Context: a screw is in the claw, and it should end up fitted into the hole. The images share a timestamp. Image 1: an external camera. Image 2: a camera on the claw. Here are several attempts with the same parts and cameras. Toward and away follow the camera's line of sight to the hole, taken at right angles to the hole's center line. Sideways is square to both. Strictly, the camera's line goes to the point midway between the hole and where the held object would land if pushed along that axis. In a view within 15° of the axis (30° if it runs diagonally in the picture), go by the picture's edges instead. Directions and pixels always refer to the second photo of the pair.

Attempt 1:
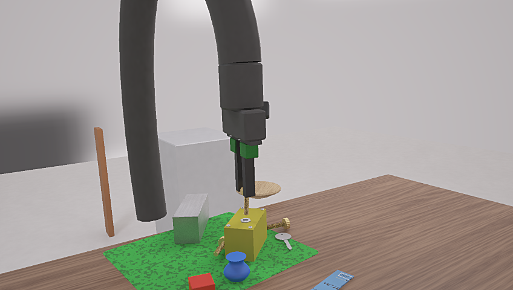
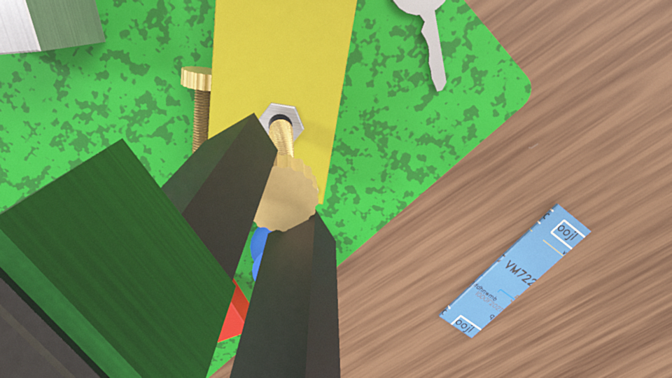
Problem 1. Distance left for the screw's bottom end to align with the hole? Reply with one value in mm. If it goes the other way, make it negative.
0.8

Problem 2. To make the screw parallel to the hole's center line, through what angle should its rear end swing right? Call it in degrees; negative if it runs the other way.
-8
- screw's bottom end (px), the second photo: [281, 130]

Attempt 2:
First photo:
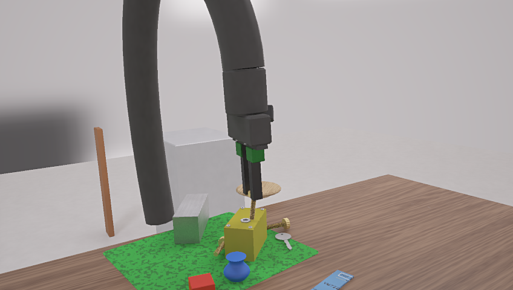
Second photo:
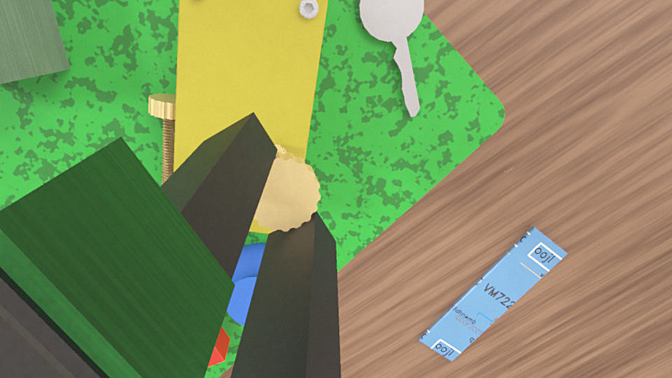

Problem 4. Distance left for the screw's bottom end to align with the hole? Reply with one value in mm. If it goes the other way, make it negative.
8.2

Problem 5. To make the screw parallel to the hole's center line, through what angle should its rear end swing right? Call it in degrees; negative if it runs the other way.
-5
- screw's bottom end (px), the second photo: [275, 155]

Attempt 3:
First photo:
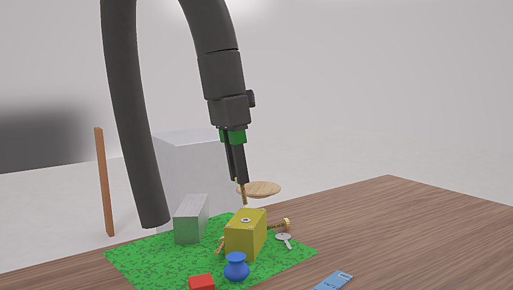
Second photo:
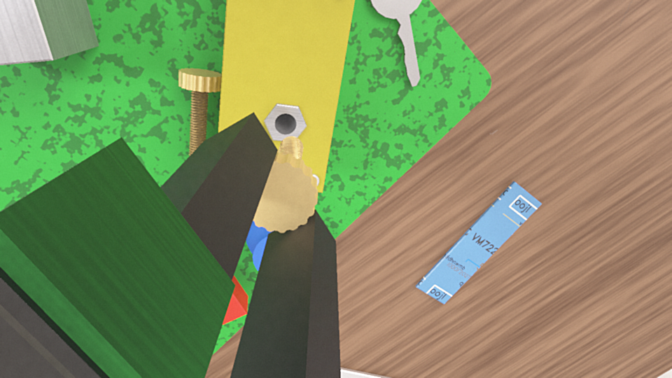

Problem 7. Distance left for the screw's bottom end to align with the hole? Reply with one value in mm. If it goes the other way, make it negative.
0.8

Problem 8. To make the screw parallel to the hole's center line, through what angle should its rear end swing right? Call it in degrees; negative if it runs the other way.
7
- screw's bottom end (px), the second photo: [291, 147]
